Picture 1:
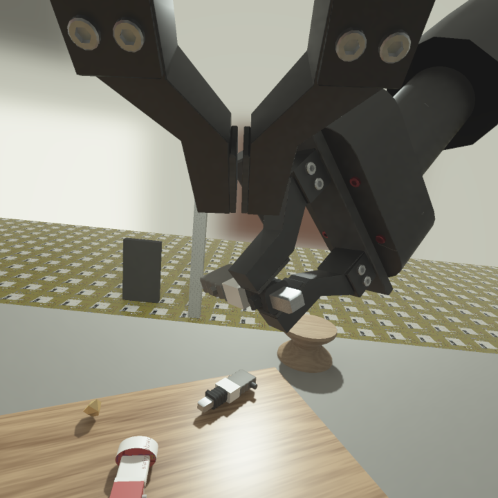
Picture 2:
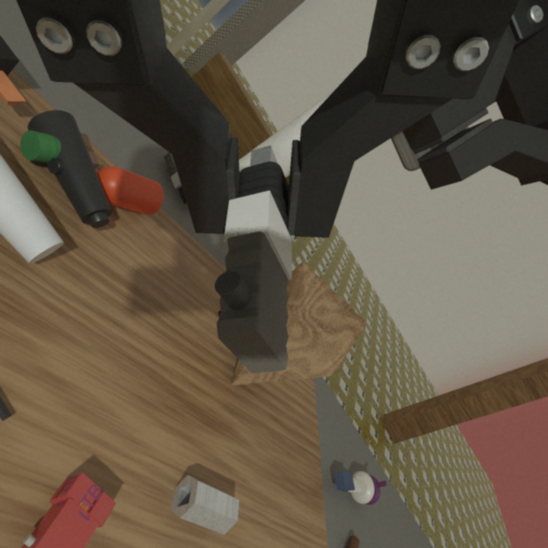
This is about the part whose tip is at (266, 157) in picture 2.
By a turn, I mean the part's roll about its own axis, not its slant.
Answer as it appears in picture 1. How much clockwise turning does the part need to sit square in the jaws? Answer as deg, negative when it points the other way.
-20

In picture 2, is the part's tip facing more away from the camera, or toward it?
Away
